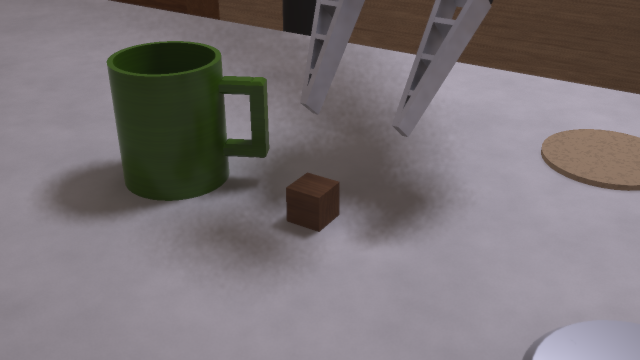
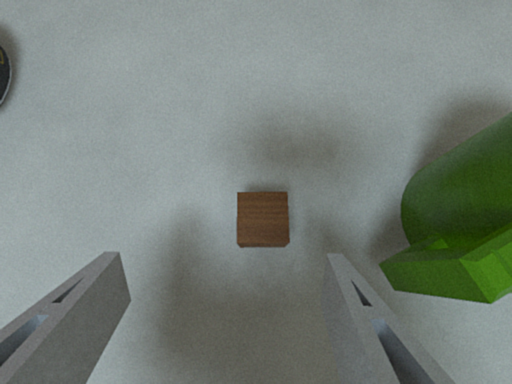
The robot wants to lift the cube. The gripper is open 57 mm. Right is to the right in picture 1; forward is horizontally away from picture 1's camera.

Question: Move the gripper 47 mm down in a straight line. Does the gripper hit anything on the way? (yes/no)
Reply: no
